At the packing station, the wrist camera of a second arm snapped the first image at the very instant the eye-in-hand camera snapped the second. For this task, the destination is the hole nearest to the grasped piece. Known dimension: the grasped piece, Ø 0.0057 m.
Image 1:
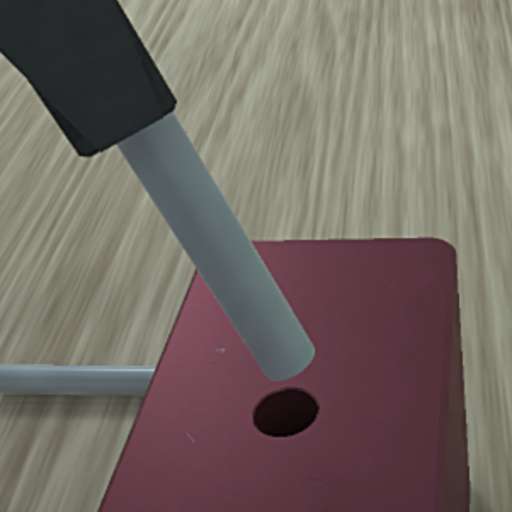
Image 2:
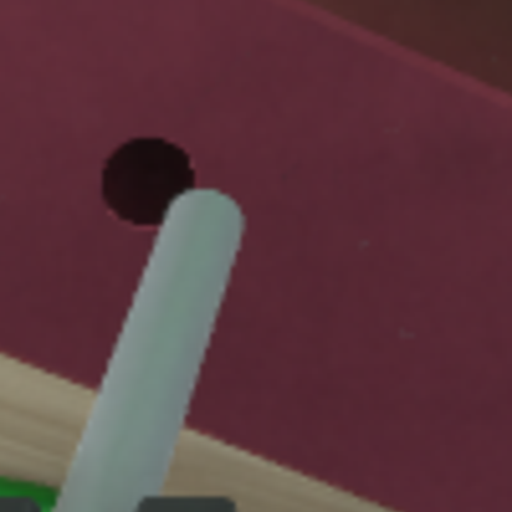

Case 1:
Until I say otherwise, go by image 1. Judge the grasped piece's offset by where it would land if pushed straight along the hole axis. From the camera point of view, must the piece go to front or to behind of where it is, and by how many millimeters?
To behind, 5.0 mm
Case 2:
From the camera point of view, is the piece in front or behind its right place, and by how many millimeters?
In front, 5.0 mm
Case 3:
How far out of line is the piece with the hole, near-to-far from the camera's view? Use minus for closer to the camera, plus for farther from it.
-5.0 mm
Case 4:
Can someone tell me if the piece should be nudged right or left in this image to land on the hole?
It should be nudged left.
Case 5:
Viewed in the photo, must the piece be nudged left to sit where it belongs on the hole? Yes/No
Yes
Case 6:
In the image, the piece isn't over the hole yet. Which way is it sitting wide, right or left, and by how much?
Right, 1.5 mm
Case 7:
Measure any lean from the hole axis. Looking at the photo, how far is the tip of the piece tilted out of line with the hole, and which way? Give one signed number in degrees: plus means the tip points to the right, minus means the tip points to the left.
17°
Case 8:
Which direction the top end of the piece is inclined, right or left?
It is inclined to the left.
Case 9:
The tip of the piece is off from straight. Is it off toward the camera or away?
toward
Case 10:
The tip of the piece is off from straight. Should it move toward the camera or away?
away
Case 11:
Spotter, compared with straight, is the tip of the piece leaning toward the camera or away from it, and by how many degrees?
Toward the camera, 7°
